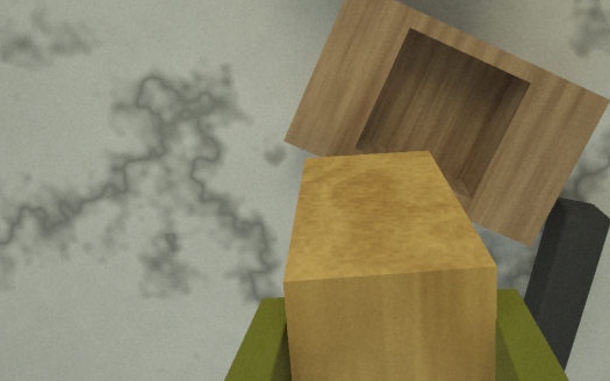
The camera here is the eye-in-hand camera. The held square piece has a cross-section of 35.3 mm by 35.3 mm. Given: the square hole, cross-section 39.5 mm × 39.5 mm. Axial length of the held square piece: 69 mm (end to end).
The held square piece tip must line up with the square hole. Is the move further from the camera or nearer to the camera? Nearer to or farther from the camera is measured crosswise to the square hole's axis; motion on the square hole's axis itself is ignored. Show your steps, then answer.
Tip at [370, 212], square hole at [441, 116]
Gap along the axis ≈ 8.7 mm
Pushed straight in, it lands at [369, 201]
Its miss has a component of 66.1 px further from the camera
Scale that way ≈ 3.18 px/mm
Offset = 66.1 / 3.18 = 20.8 mm
Answer: Nearer
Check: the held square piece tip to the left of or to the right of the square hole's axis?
Left
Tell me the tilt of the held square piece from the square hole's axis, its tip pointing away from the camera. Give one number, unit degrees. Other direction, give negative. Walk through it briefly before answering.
If it were straight, the held square piece would be seen about 21° from end-on
It's seen about 23° from end-on
Its tail end leans 23 - 21 = 2° further from the camera, so its tip points nearer to the camera
Answer: -2
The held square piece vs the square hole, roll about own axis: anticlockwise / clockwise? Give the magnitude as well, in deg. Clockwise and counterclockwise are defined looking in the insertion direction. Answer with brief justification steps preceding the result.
Across its tip, its midline runs from [309, 216] to [429, 208]
Matched to the square hole, that would run from [314, 189] to [424, 233]
So it's rolled about 27° anticlockwise
Answer: Anticlockwise, 27 degrees
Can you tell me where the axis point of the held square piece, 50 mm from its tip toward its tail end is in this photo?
[385, 306]
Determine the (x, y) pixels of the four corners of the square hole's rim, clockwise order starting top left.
[409, 27], [530, 83], [471, 199], [354, 148]
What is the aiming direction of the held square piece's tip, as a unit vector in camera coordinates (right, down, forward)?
[-0.07, -0.23, 0.97]
